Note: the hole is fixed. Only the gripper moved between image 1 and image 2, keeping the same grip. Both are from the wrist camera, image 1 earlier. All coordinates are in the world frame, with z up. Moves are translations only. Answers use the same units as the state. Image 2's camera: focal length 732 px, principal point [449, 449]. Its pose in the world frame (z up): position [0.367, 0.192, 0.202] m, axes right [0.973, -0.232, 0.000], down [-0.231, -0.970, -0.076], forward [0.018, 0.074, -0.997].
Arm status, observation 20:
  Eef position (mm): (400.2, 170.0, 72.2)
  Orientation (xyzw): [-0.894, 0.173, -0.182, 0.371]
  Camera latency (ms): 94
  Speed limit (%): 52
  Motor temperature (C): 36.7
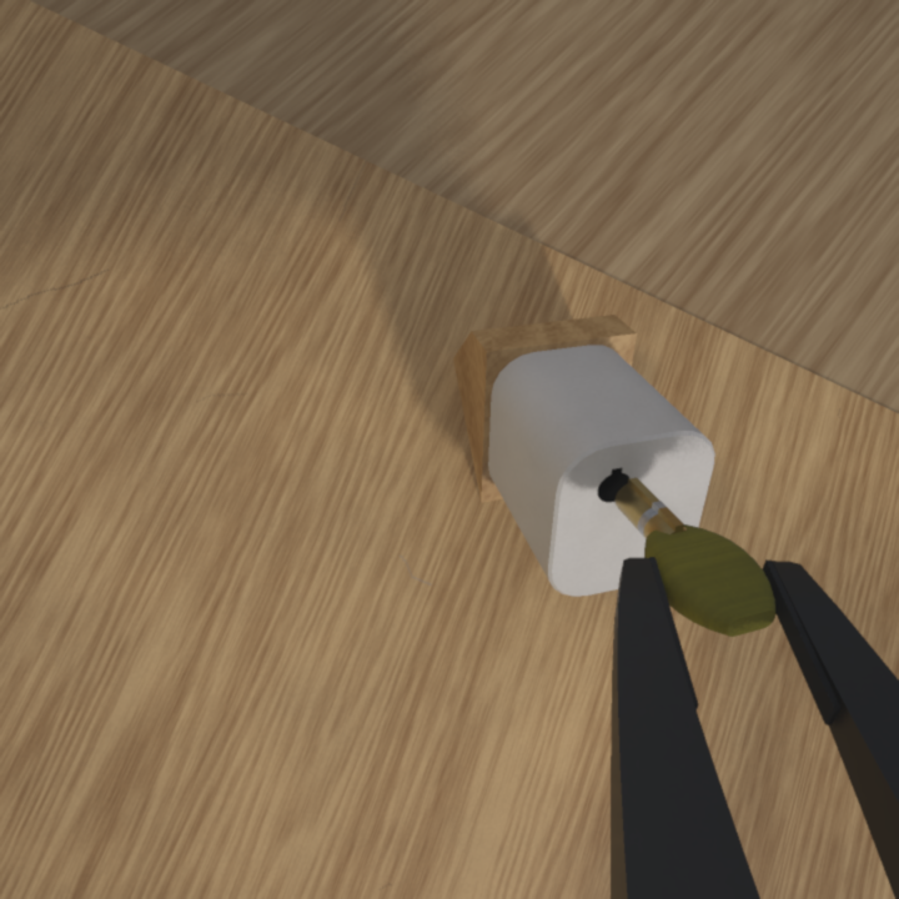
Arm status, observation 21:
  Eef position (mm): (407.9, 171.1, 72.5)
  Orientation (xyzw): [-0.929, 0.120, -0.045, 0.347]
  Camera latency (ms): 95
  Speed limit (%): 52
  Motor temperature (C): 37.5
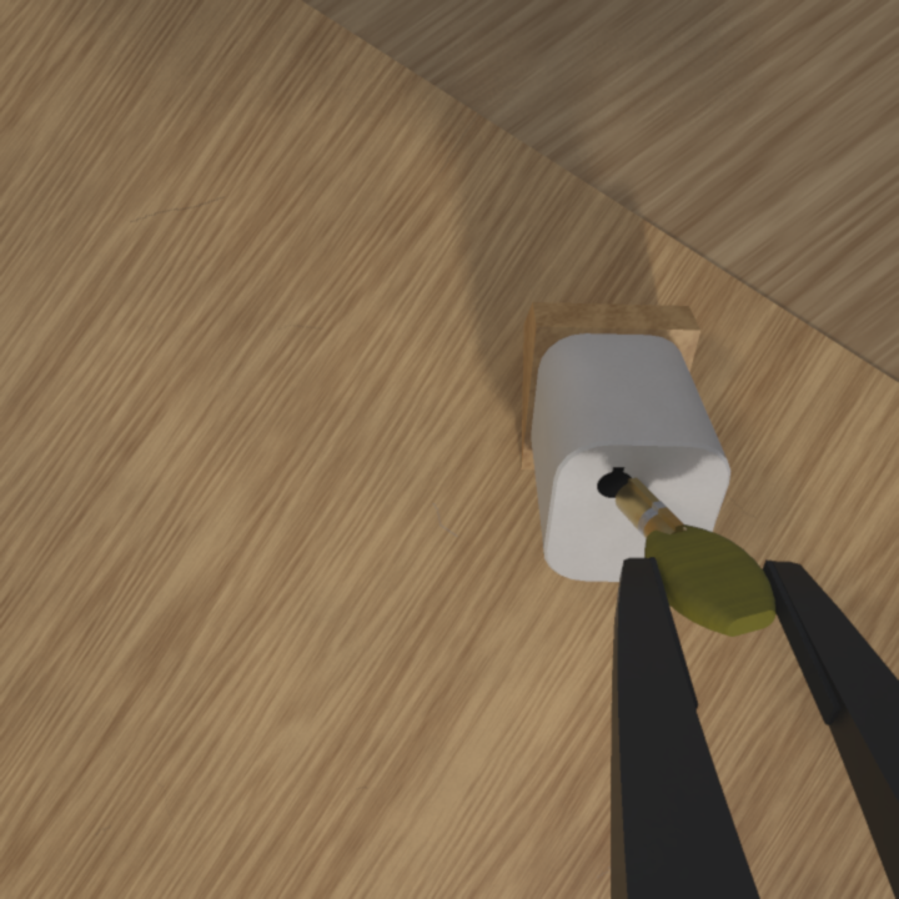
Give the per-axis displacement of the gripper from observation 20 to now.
(7.7, 1.1, 0.3)

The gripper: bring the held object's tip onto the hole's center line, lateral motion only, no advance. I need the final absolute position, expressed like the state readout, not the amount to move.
(405.3, 173.1, 73.7)

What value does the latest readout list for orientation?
[-0.929, 0.120, -0.045, 0.347]
